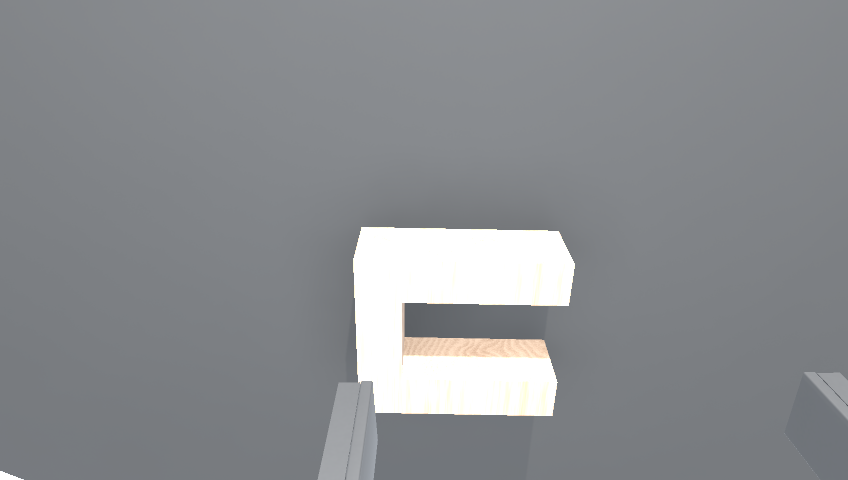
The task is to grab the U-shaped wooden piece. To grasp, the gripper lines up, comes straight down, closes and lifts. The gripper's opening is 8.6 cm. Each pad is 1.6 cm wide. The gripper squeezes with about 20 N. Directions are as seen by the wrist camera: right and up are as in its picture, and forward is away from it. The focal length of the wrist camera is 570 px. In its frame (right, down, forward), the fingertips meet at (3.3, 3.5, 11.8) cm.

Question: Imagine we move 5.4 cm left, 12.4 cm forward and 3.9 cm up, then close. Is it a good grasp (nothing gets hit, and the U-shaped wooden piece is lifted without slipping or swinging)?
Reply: No
